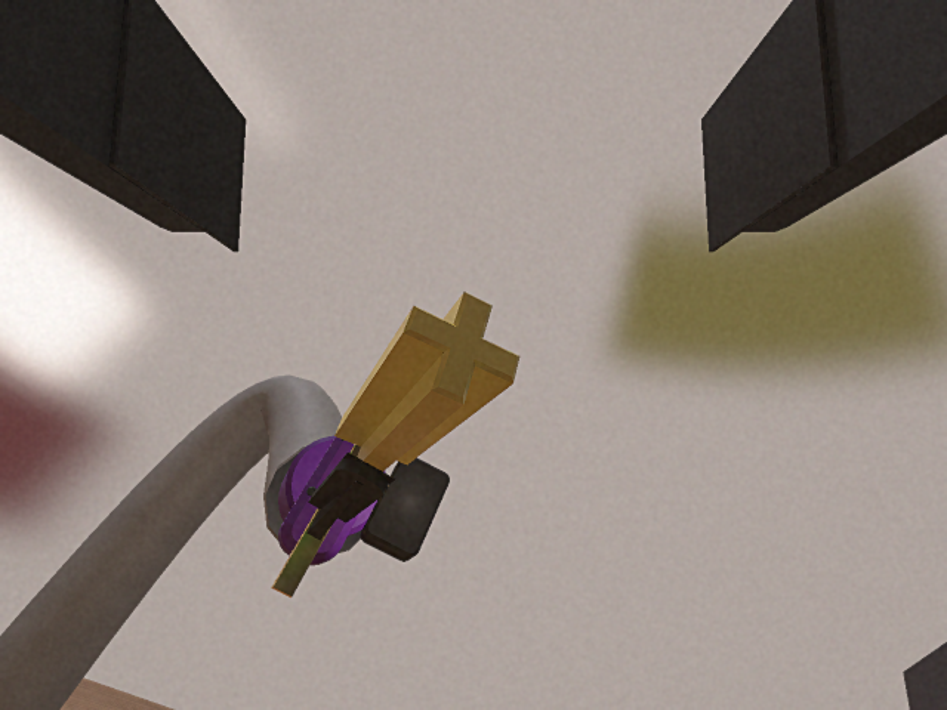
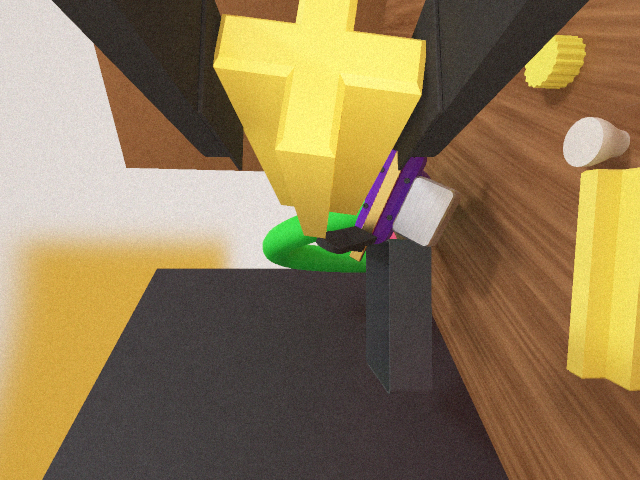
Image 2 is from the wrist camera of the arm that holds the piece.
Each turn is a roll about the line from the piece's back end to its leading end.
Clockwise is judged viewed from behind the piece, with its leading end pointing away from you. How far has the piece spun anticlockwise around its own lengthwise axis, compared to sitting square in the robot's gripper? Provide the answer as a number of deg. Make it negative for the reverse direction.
-8
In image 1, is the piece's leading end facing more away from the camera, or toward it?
toward
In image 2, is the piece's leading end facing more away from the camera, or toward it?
away
